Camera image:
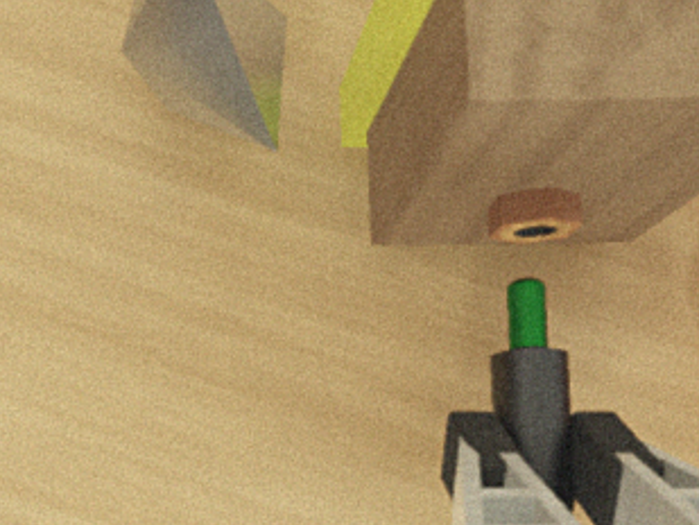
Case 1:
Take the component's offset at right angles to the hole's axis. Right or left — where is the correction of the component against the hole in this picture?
Right
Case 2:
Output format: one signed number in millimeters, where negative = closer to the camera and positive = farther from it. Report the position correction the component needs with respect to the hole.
-4
